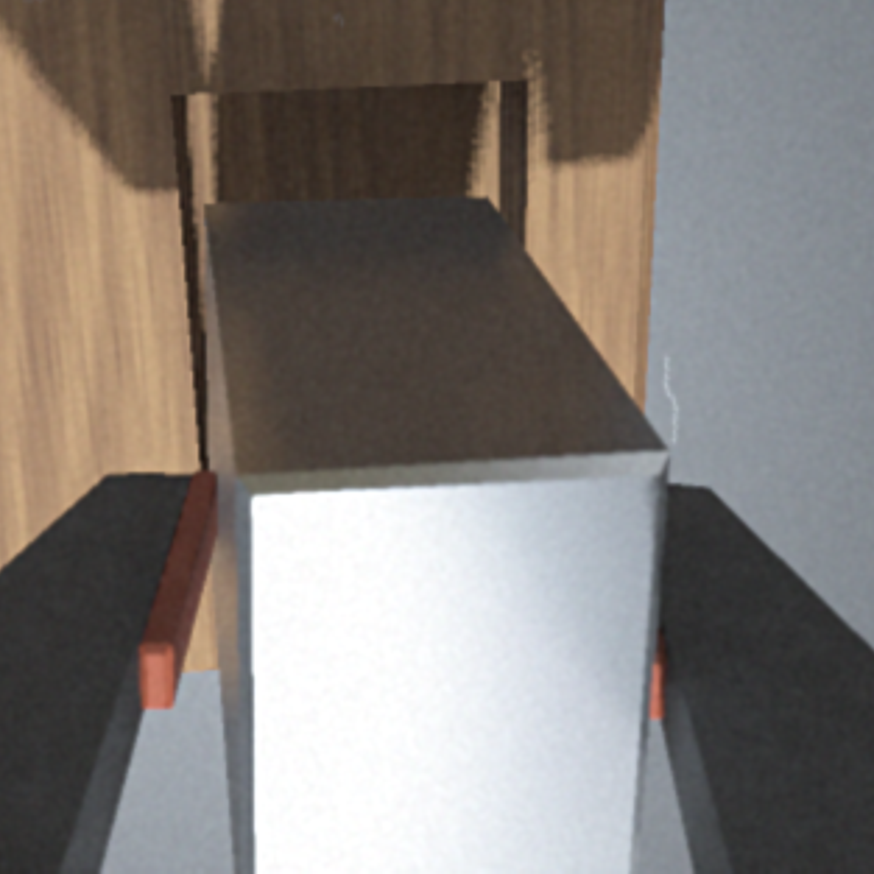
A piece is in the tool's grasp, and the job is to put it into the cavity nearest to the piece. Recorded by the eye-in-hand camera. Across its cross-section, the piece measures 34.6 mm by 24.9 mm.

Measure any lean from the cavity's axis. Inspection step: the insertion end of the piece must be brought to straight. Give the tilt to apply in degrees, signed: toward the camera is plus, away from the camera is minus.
5°
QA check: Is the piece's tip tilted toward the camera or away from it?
The tip is tilted 5° away from the camera.
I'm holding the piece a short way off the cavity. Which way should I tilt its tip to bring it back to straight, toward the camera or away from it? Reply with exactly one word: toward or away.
toward
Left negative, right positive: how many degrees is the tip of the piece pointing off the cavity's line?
-4°
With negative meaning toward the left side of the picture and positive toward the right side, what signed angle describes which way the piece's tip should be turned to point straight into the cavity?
+4°
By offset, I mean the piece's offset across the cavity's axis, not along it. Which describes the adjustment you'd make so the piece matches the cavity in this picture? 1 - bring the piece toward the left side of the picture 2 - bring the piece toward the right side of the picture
2
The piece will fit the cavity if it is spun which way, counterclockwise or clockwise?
counterclockwise
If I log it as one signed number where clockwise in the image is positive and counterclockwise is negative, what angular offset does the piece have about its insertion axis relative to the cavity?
3°
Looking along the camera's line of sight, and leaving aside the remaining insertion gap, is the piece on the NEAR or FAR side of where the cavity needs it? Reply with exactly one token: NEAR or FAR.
FAR
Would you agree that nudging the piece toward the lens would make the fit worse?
No
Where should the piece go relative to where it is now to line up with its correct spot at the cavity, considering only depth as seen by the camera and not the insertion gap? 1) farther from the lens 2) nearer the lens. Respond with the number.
2
